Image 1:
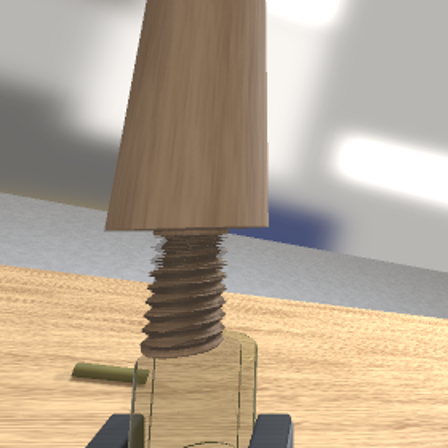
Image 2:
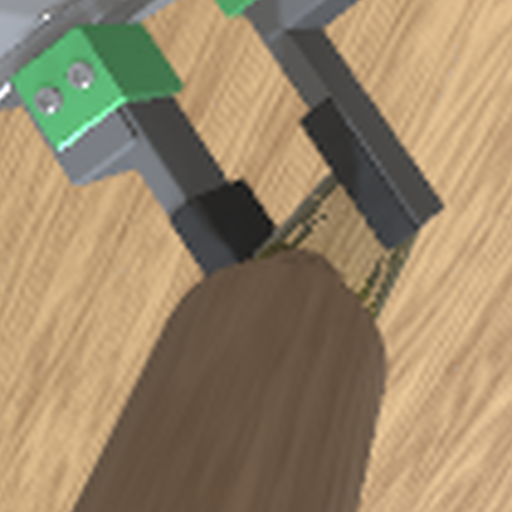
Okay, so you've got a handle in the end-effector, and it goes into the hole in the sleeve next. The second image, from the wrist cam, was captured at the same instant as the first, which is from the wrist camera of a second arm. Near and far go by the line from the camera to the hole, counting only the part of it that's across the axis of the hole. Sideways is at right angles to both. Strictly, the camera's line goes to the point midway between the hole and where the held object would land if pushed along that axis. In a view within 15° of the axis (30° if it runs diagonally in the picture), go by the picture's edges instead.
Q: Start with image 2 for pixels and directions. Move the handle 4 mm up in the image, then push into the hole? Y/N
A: No. That move goes the wrong way. Swing the handle's tail end 6 degrees left and 5 degrees up in the image, pivoting on its tip. Move the handle 4 mm down in the image. Then slide it straight in.
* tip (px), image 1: (183, 346)
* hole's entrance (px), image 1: (199, 352)
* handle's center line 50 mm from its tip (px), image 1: (201, 112)
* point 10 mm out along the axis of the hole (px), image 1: (202, 301)
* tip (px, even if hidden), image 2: (299, 291)
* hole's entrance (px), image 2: (303, 307)
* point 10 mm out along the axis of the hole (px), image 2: (286, 333)
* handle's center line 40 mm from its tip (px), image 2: (246, 439)
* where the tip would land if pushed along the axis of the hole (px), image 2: (303, 286)
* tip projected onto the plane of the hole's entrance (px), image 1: (182, 358)
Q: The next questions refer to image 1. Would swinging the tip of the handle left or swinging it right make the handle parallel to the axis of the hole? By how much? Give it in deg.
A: right, 1 degree
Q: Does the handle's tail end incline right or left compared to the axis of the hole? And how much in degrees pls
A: right, 1 degree
